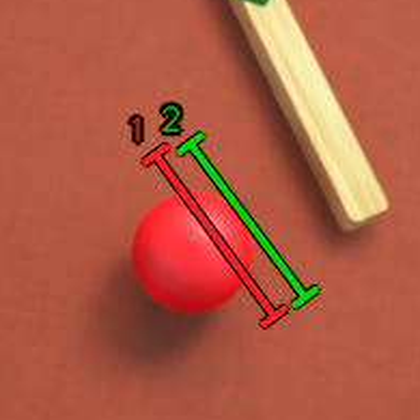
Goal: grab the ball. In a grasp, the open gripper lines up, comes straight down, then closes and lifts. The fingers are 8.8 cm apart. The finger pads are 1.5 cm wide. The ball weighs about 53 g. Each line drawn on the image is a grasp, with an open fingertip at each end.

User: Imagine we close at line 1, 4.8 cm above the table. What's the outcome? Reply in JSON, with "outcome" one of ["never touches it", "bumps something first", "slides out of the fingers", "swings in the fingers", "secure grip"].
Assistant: {"outcome": "slides out of the fingers"}
